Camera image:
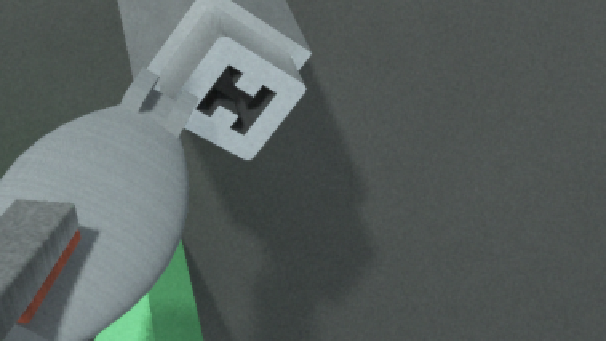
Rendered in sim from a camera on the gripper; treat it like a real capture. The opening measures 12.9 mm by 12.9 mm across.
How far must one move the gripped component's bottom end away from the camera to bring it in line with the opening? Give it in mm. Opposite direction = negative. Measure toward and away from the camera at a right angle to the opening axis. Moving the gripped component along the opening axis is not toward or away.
5.5
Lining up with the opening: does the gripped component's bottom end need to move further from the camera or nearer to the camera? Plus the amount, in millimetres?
5.5 mm further
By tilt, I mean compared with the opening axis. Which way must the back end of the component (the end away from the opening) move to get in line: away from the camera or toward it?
Away from the camera
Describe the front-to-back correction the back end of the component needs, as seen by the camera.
Leaning away from the camera
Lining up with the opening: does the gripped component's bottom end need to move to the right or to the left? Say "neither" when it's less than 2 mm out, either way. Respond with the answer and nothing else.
Right
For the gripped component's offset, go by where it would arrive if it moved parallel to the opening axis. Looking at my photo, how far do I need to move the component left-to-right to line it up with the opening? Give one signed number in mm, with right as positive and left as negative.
+15.6 mm
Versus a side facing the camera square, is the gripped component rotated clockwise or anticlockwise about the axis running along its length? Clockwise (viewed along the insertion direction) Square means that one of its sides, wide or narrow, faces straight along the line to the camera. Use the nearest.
Anticlockwise
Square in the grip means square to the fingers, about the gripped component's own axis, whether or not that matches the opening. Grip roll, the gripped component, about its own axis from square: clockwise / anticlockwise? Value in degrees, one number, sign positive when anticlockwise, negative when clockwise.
-29
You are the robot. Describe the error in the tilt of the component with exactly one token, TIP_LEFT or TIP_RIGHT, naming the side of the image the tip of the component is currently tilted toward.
TIP_RIGHT
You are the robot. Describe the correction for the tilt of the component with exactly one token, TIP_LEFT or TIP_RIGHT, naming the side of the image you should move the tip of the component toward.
TIP_LEFT
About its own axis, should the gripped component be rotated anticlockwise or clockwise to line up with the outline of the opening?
Clockwise
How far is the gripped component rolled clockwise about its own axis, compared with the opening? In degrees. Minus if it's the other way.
-10
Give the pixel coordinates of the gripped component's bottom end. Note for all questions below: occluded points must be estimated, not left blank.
[160, 104]
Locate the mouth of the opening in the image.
[236, 101]
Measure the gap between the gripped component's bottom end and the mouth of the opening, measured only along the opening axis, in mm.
4.0
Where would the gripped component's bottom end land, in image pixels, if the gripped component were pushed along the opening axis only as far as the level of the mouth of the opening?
[158, 95]
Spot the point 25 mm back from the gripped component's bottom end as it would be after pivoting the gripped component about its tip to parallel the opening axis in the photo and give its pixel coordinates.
[175, 166]
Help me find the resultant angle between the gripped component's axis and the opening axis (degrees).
22
